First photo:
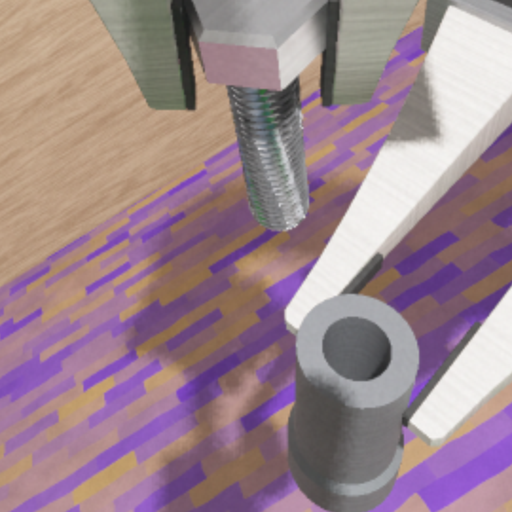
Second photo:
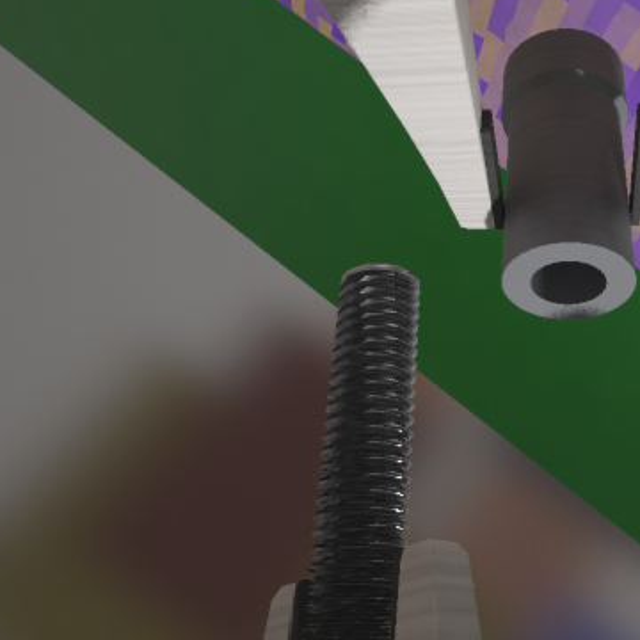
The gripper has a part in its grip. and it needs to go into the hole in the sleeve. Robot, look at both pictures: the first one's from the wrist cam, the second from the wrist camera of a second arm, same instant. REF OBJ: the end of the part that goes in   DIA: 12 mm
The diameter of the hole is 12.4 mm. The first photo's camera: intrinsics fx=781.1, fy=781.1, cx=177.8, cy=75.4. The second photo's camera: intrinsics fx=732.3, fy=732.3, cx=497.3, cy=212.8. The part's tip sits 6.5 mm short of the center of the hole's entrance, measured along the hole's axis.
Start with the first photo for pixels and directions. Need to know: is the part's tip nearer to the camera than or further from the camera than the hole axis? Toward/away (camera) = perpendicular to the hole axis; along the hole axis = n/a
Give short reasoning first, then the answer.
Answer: The first photo: tip at (279, 205), hole at (356, 348)
The second photo: tip at (381, 281), hole at (568, 283)
Let g be the gap along the axis, d the offset away from the first photo's camera, and s the offset to the right in the first photo
s ≈ -15.9 mm
In the first photo it looks 23.6 mm out along the axis: 0.45 g + 0.88 d + 0.1 s = 23.6
In the second photo it looks -0.9 mm out along the axis: 0.82 g - 0.46 d - 0.34 s = -0.9
Solving: g = 6.5 mm, d = 25.3 mm
Final answer: Further
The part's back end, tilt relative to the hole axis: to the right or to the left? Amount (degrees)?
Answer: Left, 3°
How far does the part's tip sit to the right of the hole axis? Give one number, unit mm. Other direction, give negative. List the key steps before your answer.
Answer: Tip at (279, 205), hole at (356, 348)
Gap along the axis ≈ 6.5 mm
Pushed straight in, it lands at (279, 224)
Its miss has a component of 83.6 px to the left
Scale that way ≈ 5.26 px/mm
Offset = 83.6 / 5.26 = 15.9 mm
Final answer: -15.9
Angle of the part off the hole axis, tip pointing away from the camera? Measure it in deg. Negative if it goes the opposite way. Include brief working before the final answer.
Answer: Tip at (279, 205)
50 mm back along its center line: (258, 45)
If it were straight, that would be at (278, 14)
The difference has a component of 29.2 px nearer to the camera
At about 4.32 px/mm, that's 29.2 / 4.32 = 6.8 mm
Its back end leans asin(6.8 / 50) = 8° that way, so its tip points further from the camera
Final answer: 8
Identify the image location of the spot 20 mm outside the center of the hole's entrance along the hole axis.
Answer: (364, 290)
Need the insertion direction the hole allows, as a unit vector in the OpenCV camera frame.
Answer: [0.09, 0.71, 0.69]
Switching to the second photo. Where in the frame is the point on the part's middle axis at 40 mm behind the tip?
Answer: (356, 581)
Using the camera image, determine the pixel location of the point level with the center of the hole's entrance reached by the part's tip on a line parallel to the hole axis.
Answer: (387, 246)
